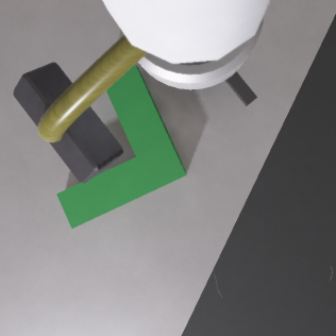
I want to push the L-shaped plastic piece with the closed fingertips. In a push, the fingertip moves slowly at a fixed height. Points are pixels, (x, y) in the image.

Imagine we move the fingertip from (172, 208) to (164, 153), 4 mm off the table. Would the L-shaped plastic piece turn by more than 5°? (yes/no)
yes
